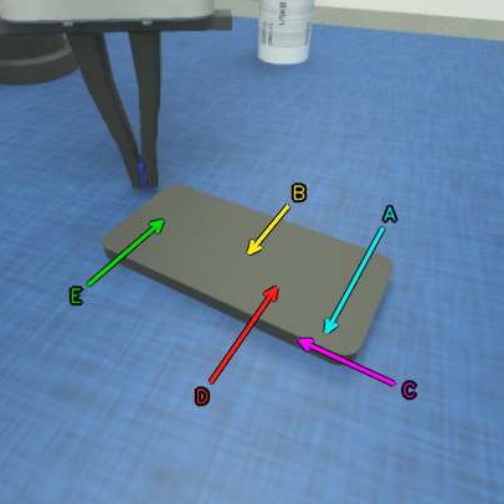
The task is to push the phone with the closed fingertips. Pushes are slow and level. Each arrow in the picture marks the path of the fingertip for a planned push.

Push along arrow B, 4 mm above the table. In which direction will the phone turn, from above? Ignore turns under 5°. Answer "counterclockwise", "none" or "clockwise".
none
